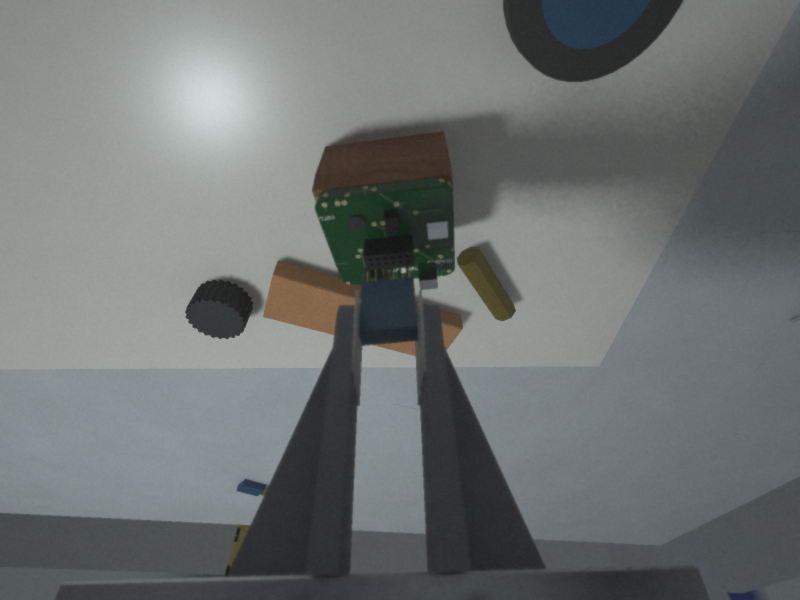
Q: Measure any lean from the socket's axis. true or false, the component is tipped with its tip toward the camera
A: false
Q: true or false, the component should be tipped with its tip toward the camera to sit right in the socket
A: true
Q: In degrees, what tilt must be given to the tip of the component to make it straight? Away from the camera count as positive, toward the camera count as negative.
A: -8.8°
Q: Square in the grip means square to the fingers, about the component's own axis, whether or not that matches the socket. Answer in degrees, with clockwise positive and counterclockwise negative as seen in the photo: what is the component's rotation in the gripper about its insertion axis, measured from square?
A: -7.7°
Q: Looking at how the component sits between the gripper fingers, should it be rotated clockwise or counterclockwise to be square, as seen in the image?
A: Clockwise
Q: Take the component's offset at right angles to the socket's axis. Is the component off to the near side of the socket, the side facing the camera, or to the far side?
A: near
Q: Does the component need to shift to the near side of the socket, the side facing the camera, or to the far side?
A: far
